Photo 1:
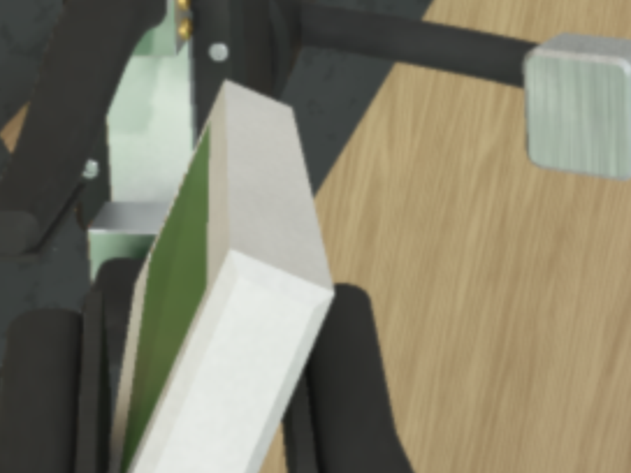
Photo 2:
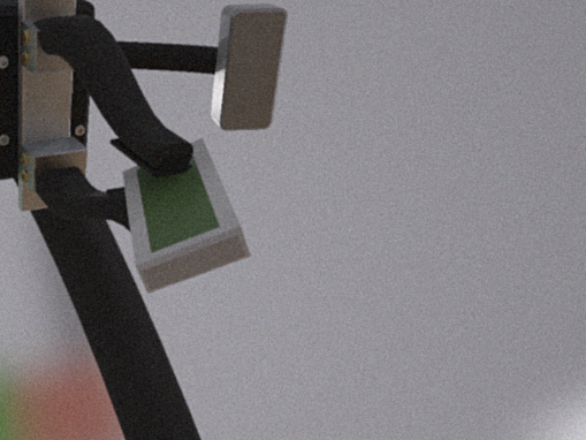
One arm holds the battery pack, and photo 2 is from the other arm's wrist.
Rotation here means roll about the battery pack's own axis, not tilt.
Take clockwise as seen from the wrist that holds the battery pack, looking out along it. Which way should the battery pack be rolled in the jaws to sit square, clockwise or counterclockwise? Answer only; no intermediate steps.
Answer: counterclockwise

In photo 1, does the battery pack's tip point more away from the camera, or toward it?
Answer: away

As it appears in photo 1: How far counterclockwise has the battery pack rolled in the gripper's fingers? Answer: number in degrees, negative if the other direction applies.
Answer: -27
